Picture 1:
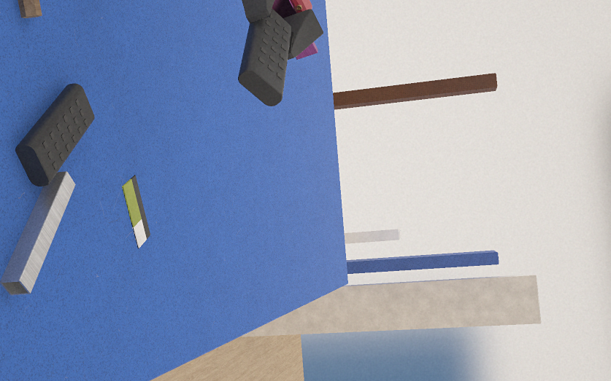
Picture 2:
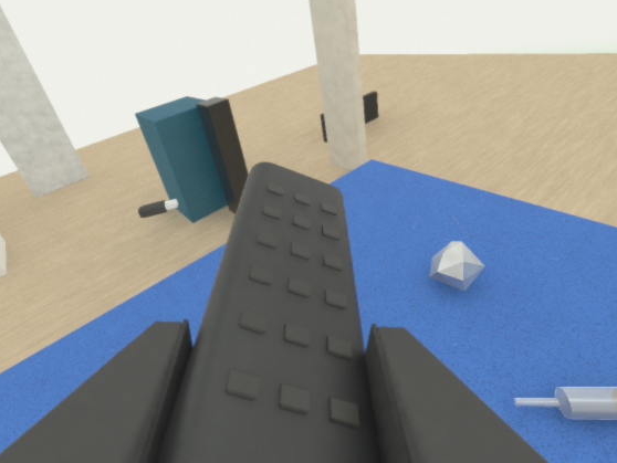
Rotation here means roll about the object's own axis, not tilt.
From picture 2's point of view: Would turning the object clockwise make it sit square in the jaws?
no
